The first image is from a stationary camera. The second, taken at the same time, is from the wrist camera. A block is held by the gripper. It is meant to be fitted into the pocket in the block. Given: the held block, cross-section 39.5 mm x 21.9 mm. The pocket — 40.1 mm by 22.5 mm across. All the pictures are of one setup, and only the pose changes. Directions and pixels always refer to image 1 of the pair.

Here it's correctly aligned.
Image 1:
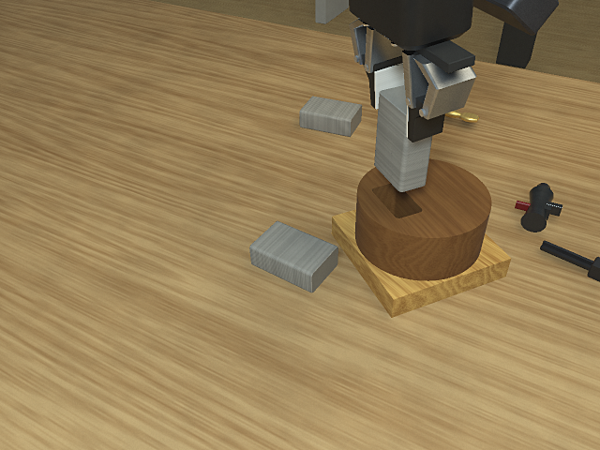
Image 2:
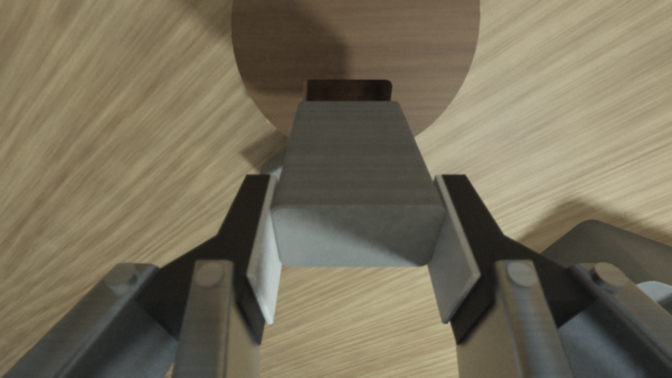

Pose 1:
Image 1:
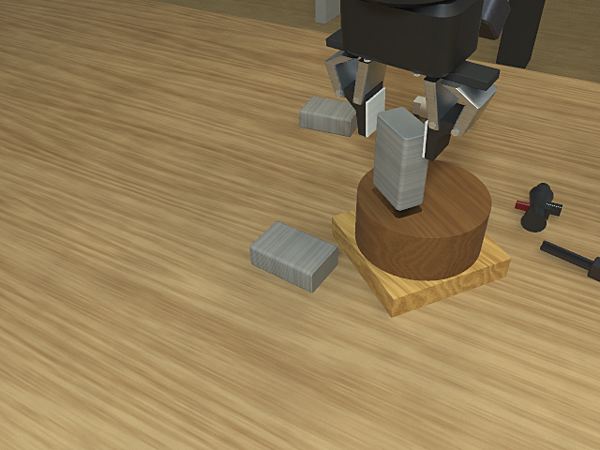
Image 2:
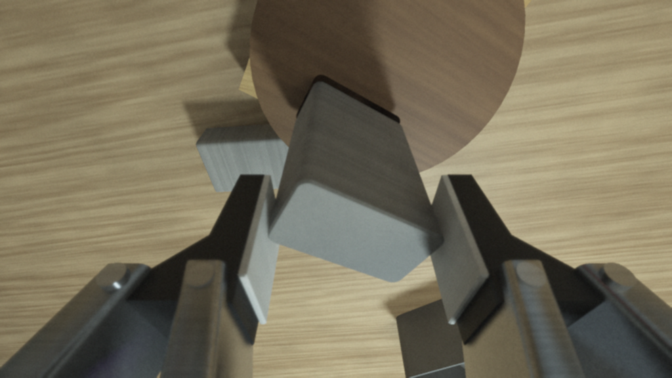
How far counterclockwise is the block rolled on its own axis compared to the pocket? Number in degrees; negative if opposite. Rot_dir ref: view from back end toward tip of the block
0
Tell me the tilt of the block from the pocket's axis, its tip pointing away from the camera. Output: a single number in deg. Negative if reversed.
0
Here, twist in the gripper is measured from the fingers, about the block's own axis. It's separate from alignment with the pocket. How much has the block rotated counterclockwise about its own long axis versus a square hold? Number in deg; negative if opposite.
-29

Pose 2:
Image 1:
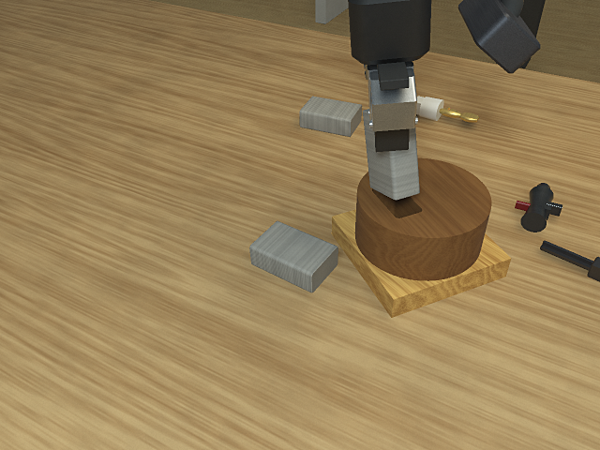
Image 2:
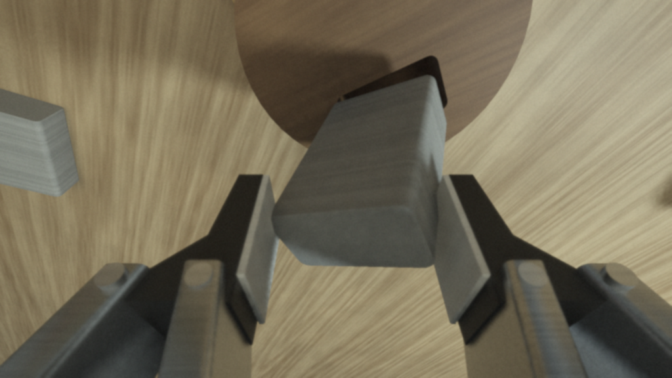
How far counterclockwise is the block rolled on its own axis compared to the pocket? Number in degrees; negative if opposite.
0
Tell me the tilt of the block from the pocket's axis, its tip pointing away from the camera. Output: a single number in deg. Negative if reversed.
-16
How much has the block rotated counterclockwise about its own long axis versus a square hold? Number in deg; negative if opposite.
+27

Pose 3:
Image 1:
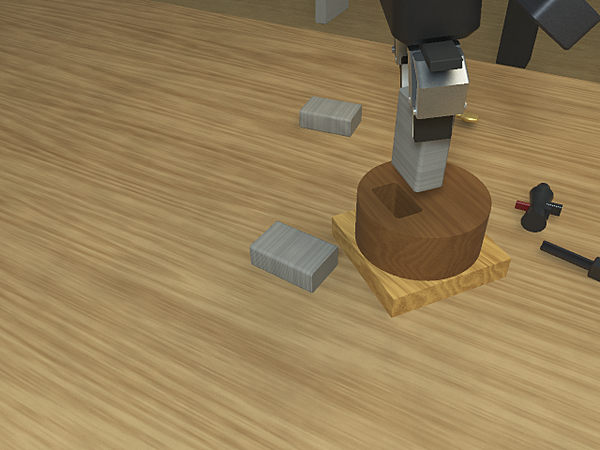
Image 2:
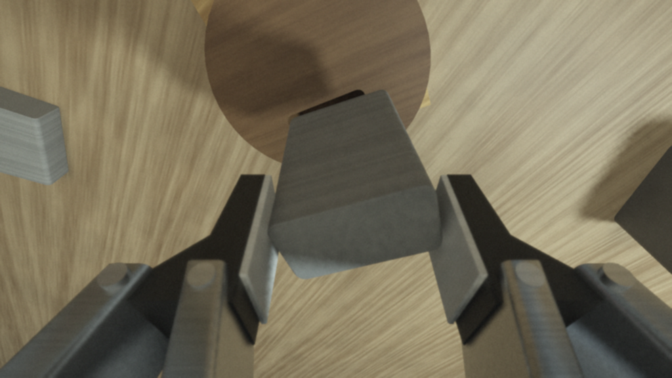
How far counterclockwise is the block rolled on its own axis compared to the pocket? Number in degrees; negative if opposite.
-4
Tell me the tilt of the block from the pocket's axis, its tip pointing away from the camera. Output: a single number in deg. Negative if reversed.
+2
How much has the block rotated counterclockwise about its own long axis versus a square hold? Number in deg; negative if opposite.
+18

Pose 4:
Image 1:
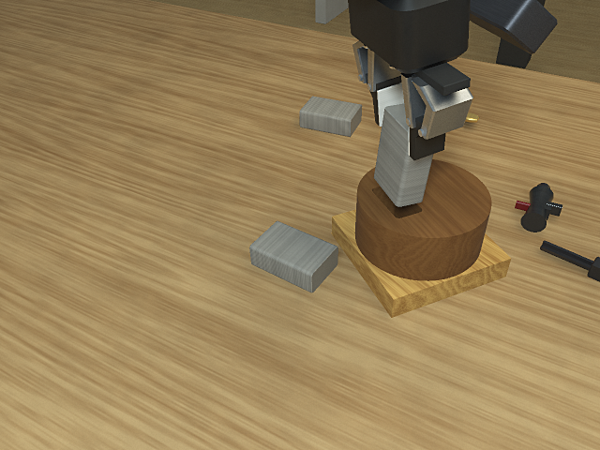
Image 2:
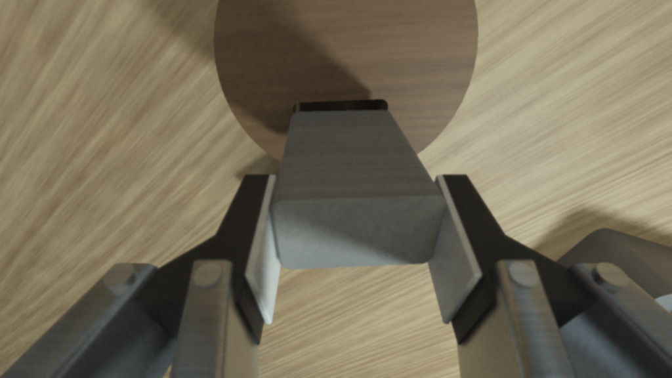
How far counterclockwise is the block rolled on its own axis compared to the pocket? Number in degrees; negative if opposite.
-2
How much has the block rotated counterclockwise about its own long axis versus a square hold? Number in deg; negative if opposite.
0

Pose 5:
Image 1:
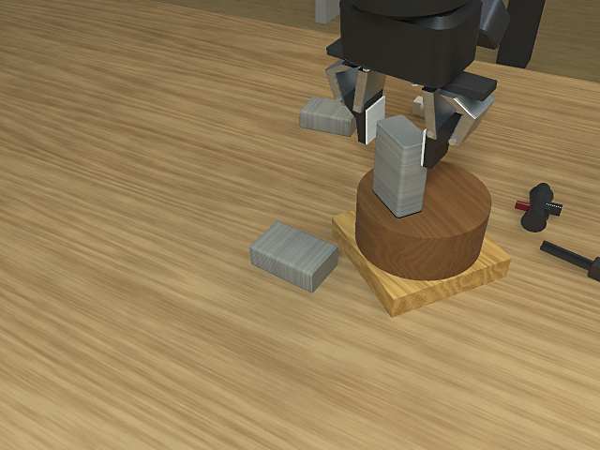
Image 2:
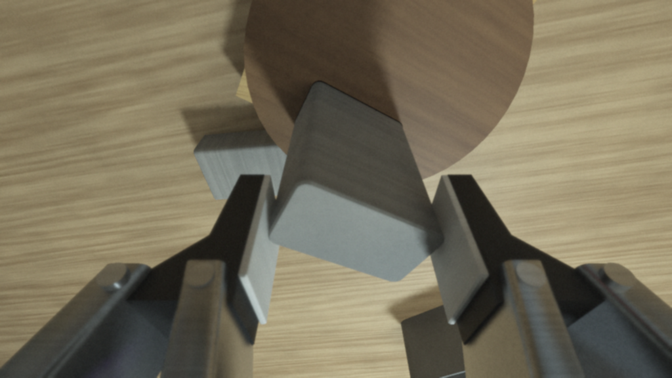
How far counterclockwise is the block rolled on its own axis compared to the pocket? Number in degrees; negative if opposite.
0
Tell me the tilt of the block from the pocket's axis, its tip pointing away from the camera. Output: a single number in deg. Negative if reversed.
0
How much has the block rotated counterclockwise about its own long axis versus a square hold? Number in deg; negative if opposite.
-28
